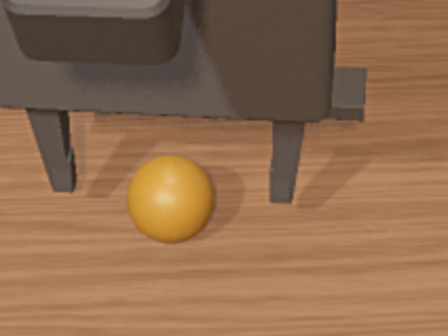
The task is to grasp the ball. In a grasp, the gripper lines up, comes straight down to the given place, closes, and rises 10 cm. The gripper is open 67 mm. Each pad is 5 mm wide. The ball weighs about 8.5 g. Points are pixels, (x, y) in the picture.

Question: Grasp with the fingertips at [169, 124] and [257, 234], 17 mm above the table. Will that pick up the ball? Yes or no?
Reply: No
